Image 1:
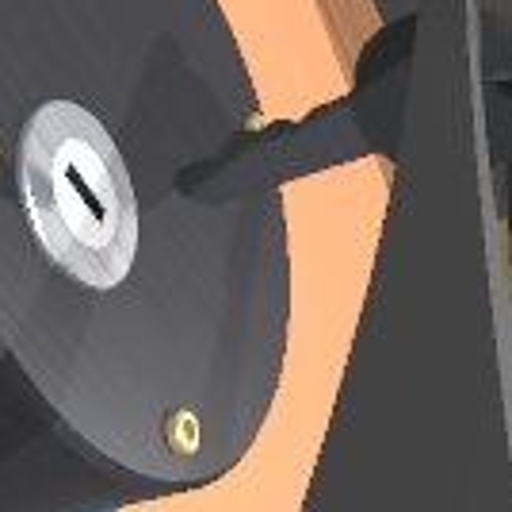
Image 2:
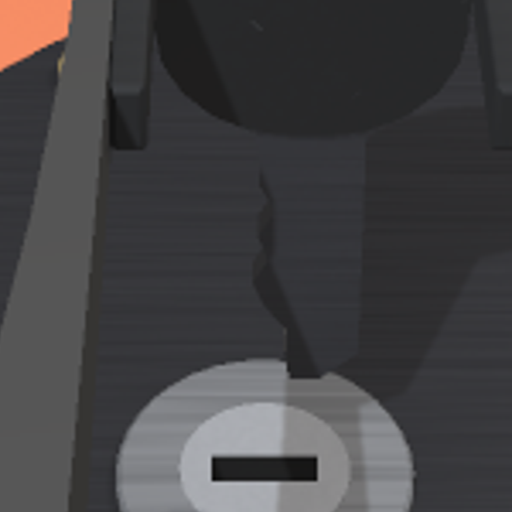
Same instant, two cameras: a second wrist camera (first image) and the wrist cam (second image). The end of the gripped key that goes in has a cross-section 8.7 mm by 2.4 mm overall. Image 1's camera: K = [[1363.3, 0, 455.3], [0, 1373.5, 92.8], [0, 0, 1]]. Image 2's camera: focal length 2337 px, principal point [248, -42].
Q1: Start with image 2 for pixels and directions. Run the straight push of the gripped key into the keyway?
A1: No. Tilt the gripped key's tail end 2° nearer to the camera, pivoting on its tip. Move the gripped key 3 mm to the left and 1 mm nearer to the camera. Then slide it straight in.
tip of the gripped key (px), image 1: [178, 183]
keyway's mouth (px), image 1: [85, 193]
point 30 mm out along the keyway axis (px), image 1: [290, 130]
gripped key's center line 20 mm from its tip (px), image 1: [317, 137]
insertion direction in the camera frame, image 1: [-0.93, 0.28, 0.25]
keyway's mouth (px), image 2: [264, 468]
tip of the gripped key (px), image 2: [304, 368]
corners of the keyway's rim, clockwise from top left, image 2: [212, 455], [317, 455], [318, 481], [211, 481]
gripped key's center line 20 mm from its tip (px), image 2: [307, 186]
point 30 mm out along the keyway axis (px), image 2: [268, 217]
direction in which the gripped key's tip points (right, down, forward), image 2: [0.00, 0.81, 0.58]
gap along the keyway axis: 12 mm
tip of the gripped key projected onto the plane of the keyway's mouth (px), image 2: [301, 464]
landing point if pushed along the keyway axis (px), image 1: [98, 207]

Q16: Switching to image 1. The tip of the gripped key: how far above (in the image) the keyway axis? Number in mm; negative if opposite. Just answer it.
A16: -2

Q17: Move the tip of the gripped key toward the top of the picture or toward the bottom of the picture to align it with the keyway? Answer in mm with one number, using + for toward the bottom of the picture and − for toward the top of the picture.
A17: -2
